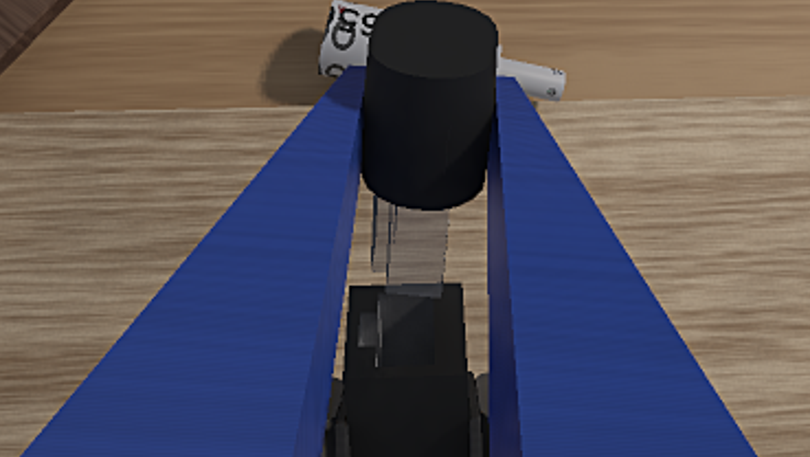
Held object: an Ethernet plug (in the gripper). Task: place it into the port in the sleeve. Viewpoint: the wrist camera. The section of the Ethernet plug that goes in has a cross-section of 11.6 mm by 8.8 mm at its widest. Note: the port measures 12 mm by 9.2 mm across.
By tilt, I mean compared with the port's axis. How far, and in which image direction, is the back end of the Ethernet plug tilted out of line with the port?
5.2° to the right

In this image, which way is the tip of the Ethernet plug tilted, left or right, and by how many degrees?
Left, 5.2 degrees

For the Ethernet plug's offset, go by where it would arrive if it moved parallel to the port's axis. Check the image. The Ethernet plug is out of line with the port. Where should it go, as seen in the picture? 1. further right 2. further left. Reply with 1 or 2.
2

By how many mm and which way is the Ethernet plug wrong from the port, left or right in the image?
1.9 mm right

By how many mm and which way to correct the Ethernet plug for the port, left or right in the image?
1.9 mm left

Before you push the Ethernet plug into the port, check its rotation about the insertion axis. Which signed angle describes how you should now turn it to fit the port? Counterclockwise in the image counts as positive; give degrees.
+5.5°

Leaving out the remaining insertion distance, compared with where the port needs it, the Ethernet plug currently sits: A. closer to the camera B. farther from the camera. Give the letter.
B

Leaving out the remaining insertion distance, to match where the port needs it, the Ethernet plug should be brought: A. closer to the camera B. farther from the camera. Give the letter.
A

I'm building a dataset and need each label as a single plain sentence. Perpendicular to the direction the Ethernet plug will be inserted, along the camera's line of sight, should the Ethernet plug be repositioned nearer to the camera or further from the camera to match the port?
It should be repositioned nearer to the camera.
